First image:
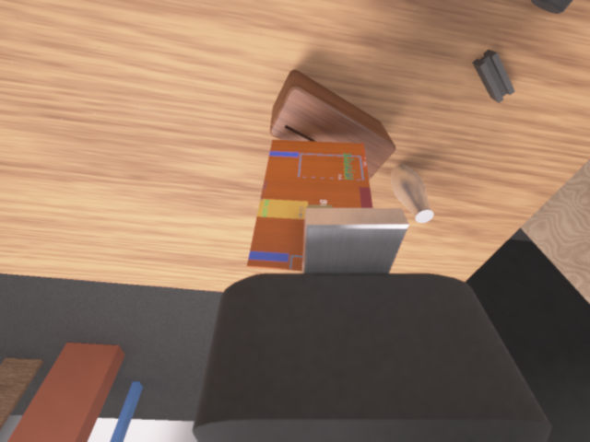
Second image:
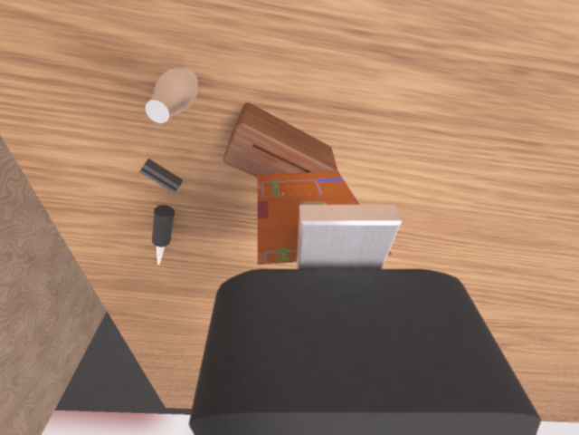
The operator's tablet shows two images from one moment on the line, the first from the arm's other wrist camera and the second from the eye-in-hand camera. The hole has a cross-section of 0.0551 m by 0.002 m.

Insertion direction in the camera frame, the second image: [0.00, -0.68, 0.73]

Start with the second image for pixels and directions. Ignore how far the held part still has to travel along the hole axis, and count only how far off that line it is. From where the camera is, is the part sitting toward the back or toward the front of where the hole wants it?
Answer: back

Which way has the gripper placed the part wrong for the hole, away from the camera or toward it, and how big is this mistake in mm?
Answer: Away from the camera, 5.6 mm.
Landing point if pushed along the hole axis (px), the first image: (317, 139)
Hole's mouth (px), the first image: (324, 147)
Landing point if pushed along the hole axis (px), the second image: (298, 170)
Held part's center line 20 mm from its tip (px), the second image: (302, 186)
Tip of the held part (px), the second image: (298, 173)
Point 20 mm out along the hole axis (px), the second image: (291, 180)
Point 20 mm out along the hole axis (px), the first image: (327, 163)
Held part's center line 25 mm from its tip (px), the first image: (316, 169)
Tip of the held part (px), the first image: (317, 141)
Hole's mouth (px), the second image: (290, 163)

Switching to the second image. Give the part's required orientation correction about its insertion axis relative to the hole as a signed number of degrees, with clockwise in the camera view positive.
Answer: 28.5°

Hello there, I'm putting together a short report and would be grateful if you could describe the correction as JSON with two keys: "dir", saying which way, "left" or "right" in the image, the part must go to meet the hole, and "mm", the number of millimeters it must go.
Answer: {"dir": "left", "mm": 4.5}

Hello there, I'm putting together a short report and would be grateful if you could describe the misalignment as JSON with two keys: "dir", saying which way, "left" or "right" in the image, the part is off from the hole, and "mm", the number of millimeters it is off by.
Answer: {"dir": "right", "mm": 4.5}

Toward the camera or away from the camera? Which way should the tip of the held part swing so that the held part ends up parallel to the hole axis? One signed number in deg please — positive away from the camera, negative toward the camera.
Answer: -9.2

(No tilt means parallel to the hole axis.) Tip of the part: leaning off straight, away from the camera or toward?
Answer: Away
